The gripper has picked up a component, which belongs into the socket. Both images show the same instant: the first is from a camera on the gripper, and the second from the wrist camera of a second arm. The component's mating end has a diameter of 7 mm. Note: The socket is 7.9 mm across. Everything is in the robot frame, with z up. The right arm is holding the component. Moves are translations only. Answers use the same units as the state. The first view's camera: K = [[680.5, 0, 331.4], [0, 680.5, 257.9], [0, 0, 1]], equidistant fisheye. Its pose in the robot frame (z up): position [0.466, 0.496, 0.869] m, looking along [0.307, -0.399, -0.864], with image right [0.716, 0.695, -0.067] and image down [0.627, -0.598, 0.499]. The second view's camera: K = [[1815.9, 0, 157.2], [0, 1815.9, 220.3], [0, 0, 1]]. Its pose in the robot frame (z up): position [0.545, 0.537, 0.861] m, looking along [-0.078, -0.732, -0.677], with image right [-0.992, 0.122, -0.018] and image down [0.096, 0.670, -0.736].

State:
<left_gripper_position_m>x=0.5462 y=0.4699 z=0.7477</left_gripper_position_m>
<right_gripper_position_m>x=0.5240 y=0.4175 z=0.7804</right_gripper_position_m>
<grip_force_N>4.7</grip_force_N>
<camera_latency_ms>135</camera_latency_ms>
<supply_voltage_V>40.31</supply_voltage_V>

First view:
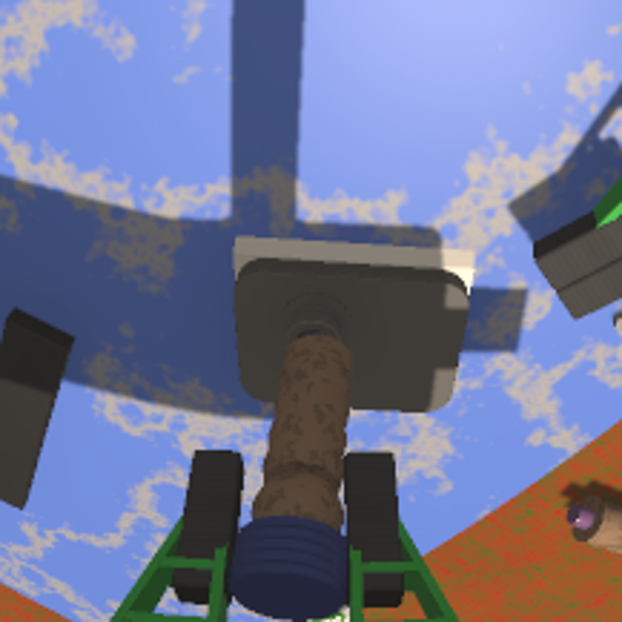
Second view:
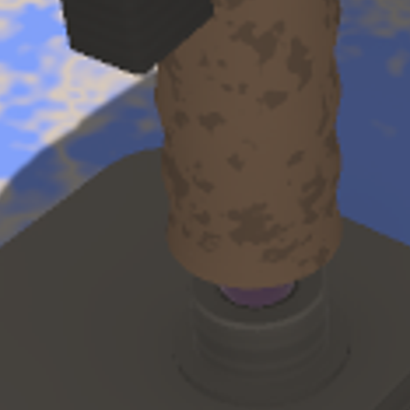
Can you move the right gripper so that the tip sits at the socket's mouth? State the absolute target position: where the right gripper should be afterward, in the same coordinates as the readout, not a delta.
x=0.5235 y=0.4154 z=0.7785
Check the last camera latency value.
135 ms
